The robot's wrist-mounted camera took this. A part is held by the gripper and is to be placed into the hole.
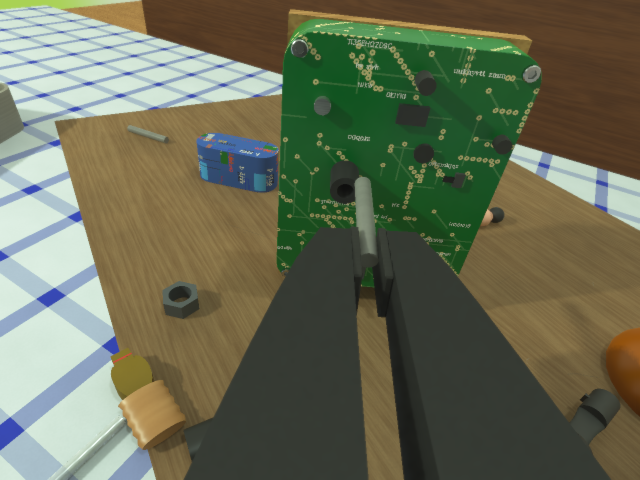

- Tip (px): (362, 183)
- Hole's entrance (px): (345, 191)
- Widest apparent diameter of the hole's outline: 17 px
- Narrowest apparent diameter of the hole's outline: 14 px
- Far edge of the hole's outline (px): (345, 198)
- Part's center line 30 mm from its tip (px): (366, 239)
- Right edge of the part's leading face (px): (370, 183)
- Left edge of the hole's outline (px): (336, 191)
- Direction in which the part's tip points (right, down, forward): [0.04, -0.66, 0.75]
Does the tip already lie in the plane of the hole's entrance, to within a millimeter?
No
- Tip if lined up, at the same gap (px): (345, 201)
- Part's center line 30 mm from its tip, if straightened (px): (367, 236)
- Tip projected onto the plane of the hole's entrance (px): (361, 173)
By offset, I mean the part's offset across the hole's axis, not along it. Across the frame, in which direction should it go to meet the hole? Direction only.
left
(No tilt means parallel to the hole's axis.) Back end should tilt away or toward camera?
toward
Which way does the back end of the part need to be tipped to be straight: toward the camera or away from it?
The back end needs to be tipped toward the camera.
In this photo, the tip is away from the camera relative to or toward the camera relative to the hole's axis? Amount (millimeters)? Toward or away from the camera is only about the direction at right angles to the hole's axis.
Toward, 7.0 mm
